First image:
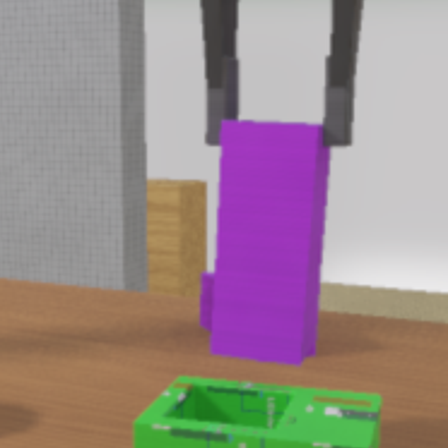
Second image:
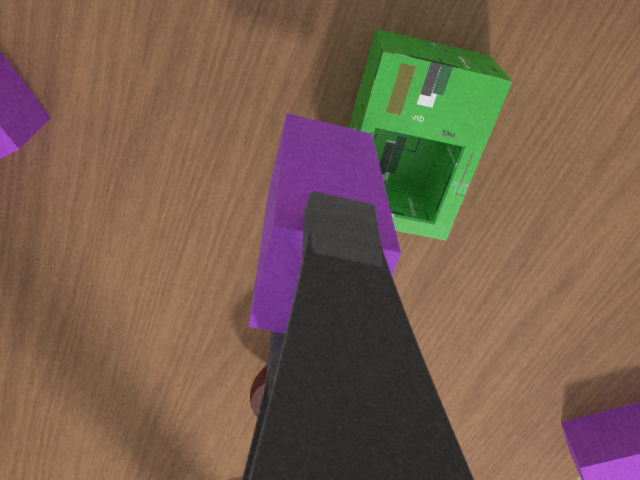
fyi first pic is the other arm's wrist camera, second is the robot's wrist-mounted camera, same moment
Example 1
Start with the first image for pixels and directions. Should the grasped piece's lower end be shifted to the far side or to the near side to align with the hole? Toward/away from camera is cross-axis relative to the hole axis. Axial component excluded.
Near side
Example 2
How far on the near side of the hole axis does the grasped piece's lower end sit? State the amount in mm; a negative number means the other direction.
-41.8
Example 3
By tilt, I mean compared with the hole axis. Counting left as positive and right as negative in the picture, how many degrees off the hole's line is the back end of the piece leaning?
-2°
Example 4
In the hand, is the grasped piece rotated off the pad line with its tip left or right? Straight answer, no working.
Left
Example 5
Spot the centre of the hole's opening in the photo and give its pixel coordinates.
(231, 403)
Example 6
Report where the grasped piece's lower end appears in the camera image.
(264, 347)
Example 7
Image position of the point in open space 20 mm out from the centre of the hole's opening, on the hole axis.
(232, 354)
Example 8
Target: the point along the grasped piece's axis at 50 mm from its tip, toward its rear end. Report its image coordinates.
(272, 234)
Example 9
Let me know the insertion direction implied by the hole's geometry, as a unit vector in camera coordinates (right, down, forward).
[0.00, 0.97, 0.25]
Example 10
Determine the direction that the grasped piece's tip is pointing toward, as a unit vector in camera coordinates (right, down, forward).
[-0.04, 0.97, 0.26]
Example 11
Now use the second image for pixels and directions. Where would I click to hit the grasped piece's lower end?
(318, 162)
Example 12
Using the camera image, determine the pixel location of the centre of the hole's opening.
(406, 177)
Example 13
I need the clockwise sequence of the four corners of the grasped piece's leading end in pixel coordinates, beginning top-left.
(286, 113), (371, 133), (348, 208), (268, 190)
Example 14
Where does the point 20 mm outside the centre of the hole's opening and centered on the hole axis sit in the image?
(411, 198)
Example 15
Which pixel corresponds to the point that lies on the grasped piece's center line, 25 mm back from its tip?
(319, 187)
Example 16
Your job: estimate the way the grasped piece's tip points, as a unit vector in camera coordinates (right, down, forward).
[-0.01, -0.50, 0.86]
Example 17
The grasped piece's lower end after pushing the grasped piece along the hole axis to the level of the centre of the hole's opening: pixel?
(318, 152)
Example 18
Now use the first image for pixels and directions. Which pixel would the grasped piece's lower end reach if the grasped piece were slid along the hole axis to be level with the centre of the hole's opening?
(264, 371)
